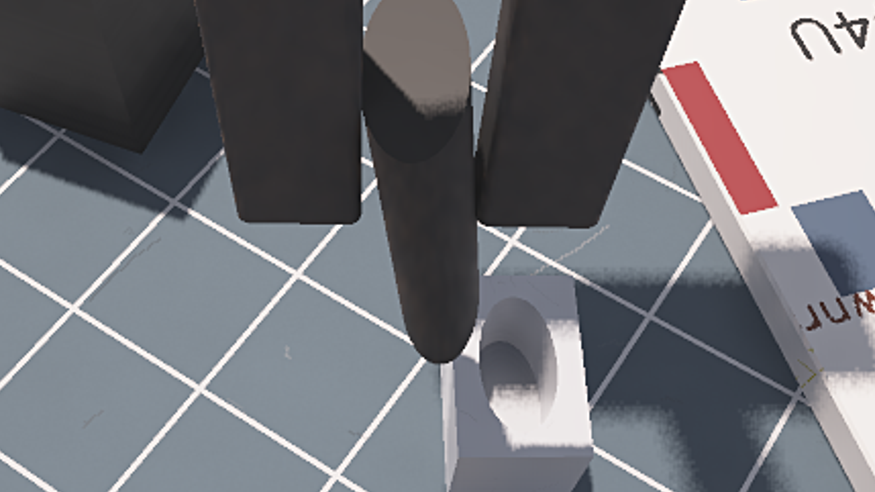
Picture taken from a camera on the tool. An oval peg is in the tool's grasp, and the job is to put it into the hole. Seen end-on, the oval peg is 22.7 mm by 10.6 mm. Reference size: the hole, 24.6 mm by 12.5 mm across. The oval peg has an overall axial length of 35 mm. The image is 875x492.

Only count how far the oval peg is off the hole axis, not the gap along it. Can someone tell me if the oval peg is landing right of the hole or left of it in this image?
It's landing left of it.
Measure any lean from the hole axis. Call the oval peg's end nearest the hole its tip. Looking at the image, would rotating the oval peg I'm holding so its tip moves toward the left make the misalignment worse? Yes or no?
No
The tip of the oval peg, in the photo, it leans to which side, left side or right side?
right
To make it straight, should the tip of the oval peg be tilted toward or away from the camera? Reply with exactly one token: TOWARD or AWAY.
TOWARD
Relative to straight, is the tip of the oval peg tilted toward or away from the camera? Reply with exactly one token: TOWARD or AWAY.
AWAY
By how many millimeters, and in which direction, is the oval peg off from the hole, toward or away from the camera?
5 mm toward the camera
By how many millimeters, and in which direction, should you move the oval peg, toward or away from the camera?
5 mm away from the camera
